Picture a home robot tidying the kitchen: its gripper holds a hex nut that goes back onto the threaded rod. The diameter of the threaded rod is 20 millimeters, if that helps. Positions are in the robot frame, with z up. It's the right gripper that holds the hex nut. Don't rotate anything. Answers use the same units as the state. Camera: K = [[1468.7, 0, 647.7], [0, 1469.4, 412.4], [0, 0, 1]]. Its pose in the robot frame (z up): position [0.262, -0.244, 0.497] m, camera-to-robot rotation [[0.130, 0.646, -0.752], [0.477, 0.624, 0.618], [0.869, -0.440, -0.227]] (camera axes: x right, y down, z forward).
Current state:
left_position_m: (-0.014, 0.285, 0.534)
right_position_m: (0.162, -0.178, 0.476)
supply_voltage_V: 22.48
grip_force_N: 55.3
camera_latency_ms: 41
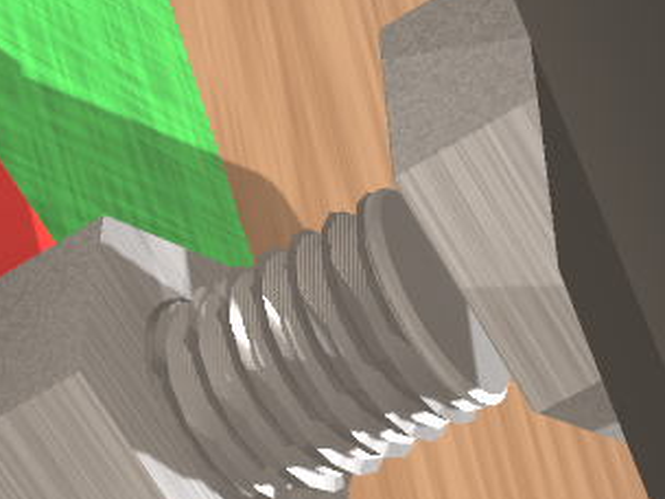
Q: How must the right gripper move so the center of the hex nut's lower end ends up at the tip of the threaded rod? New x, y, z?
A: (0.162, -0.177, 0.470)

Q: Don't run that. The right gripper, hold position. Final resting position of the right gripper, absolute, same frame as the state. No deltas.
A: (0.162, -0.178, 0.476)
